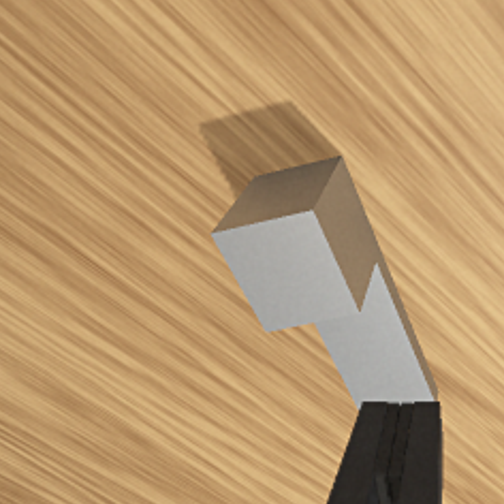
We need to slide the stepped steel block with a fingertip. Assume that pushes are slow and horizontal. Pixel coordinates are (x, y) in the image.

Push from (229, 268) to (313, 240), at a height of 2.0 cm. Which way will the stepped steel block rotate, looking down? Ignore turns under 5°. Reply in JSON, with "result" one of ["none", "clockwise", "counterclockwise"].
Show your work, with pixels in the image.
In the image, it goes mostly right.
The center of mass is at (327, 275). Projected to the push's height, it's at (326, 279).
The push's line passes above the center of mass.
Pushing right, above the center of mass, turns it clockwise.
Answer: {"result": "clockwise"}
